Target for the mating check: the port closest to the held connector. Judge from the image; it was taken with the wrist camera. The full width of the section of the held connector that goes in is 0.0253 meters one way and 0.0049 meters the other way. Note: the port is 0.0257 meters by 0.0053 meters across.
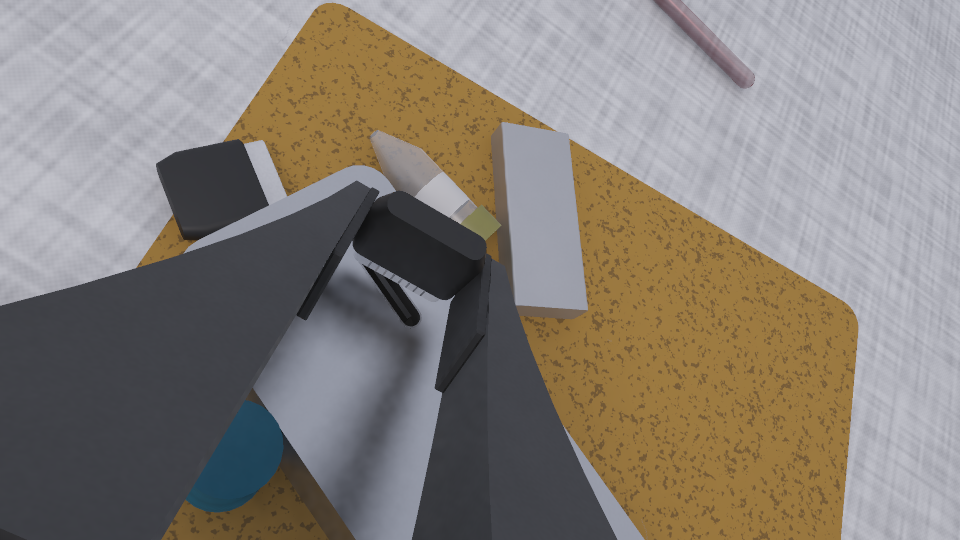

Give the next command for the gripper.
Turn the held connector 28 deg clockwise, as seen from its tail end. Then push it straight in.
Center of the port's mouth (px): [388, 285]
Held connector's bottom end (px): [397, 274]
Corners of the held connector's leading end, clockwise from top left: [359, 242], [443, 289], [436, 305], [350, 257]
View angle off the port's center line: 24 deg
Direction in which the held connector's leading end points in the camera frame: [-0.38, 0.35, 0.86]
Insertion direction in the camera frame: [-0.38, 0.35, 0.86]
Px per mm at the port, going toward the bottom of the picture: 3.5
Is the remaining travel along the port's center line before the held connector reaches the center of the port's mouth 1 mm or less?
No
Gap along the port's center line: 9 mm
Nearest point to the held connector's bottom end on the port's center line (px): [397, 274]
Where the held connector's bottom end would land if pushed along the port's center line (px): [388, 285]
